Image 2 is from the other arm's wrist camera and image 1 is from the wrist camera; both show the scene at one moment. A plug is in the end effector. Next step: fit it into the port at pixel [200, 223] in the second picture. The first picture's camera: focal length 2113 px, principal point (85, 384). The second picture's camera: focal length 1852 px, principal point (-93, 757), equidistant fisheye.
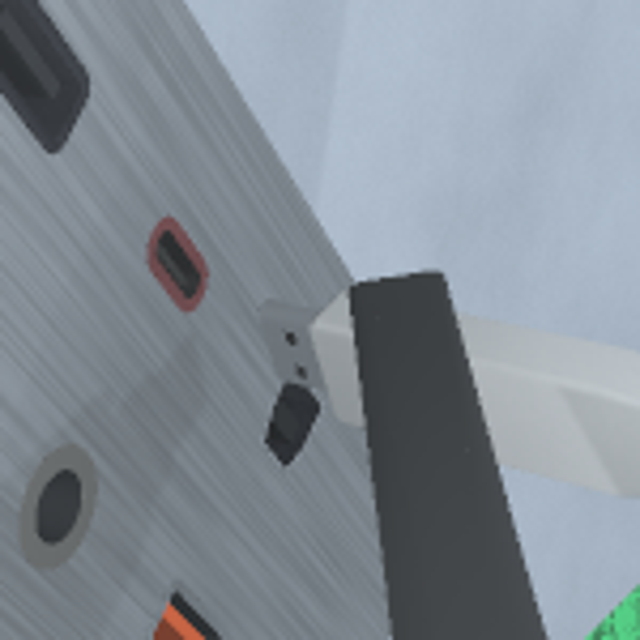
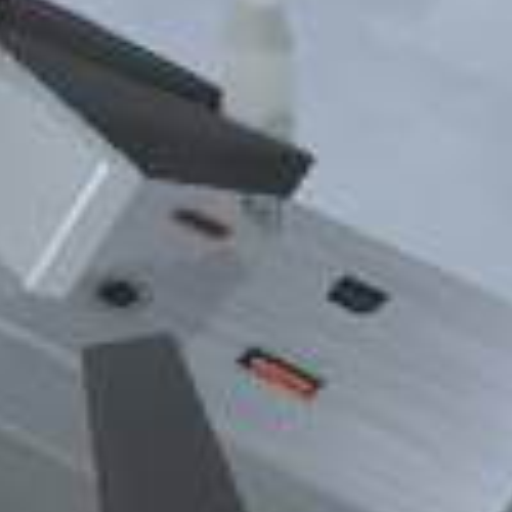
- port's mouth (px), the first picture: (178, 265)
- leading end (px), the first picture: (274, 339)
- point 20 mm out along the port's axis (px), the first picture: (390, 310)
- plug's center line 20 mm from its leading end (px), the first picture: (470, 386)
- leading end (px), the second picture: (261, 223)
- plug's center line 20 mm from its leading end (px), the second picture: (259, 113)
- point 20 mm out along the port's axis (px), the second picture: (213, 118)
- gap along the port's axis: 5.2 mm
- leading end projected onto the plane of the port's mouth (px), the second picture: (257, 249)
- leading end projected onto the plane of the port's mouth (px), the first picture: (223, 327)

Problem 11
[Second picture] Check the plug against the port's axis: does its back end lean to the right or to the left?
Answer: left

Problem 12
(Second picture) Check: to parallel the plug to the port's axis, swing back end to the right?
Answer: yes

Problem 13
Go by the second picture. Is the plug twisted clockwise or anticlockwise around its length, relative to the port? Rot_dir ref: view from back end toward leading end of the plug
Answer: clockwise

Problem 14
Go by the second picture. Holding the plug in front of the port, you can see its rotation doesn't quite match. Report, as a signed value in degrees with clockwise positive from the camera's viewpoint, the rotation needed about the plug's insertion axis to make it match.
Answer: -21.1 degrees

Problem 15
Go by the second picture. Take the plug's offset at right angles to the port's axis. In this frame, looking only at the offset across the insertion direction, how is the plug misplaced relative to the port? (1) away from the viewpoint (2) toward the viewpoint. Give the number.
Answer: 2

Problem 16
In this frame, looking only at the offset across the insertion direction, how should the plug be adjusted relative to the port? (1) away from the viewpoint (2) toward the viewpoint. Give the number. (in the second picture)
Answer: 1

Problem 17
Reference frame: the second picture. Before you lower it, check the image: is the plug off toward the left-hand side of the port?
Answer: No

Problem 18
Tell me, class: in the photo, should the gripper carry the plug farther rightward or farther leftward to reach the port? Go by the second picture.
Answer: It should carry it farther leftward.

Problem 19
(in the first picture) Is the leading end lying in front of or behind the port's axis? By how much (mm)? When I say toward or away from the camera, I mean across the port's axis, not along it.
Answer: 9.5 mm behind

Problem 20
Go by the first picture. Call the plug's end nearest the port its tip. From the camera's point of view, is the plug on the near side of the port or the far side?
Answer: The far side.
